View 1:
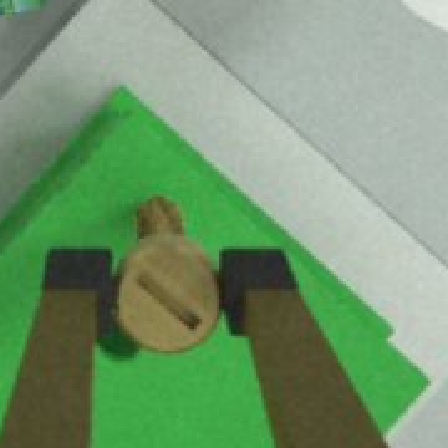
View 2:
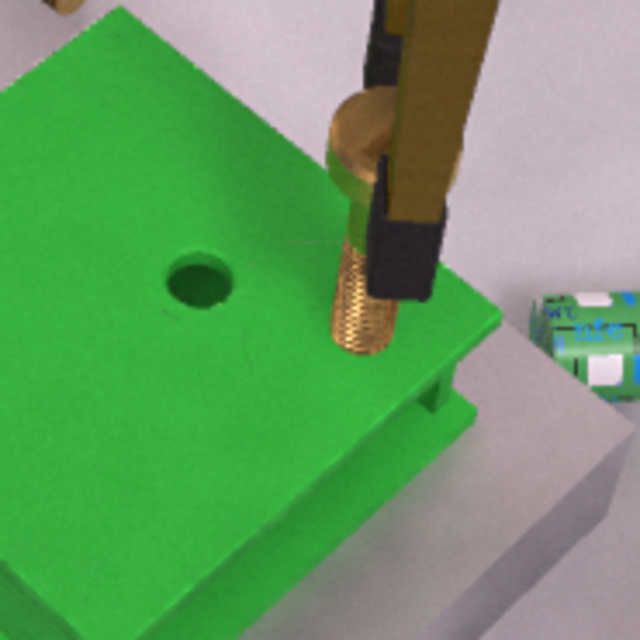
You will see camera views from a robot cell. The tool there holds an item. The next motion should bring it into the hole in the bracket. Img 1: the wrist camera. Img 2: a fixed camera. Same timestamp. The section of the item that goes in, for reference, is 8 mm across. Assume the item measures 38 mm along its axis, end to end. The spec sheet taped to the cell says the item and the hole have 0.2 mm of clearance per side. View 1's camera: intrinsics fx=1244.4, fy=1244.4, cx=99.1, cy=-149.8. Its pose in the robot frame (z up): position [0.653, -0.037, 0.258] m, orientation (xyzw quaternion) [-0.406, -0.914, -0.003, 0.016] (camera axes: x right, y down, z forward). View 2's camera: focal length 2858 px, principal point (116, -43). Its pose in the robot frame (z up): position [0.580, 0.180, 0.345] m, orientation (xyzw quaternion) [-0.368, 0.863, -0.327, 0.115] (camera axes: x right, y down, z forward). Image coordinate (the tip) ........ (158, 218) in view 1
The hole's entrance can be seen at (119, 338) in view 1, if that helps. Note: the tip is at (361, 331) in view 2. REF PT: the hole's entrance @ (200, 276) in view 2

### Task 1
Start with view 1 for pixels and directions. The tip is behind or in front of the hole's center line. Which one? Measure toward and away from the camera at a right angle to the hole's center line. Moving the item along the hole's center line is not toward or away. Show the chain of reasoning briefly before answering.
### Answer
View 1: tip at (158, 218), hole at (119, 338)
View 2: tip at (361, 331), hole at (200, 276)
Let g be the gap along the axis, d the offset away from view 1's camera, and s the offset to the right in view 1
s ≈ 10.2 mm
In view 1 it looks -17.6 mm out along the axis: 0.36 g + 0.93 d - 0.06 s = -17.6
In view 2 it looks -4.3 mm out along the axis: 0.56 g - 0.2 d - 0.8 s = -4.3
Solving: g = 0.3 mm, d = -18.4 mm
=> in front
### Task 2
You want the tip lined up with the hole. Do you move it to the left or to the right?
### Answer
left
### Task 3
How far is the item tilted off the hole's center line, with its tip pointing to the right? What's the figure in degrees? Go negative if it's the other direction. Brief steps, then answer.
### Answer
Tip at (158, 218)
30 mm back along its center line: (166, 279)
If it were straight, that would be at (175, 279)
The difference has a component of 9.4 px to the left
At about 6.99 px/mm, that's 9.4 / 6.99 = 1.3 mm
Its rear end leans asin(1.3 / 30) = 2° that way, so its tip points to the right
=> 2
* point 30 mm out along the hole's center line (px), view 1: (129, 419)
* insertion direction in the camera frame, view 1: [-0.03, 0.01, 1.00]
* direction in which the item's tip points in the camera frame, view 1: [0.01, 0.01, 1.00]
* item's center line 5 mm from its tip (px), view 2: (365, 307)
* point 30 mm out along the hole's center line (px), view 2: (217, 132)
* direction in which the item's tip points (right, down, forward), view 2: [-0.04, 0.68, 0.73]
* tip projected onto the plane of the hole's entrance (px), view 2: (360, 332)
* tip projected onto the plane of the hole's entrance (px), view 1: (158, 218)
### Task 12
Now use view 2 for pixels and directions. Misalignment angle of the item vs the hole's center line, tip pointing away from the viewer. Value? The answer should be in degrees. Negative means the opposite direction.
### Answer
-3
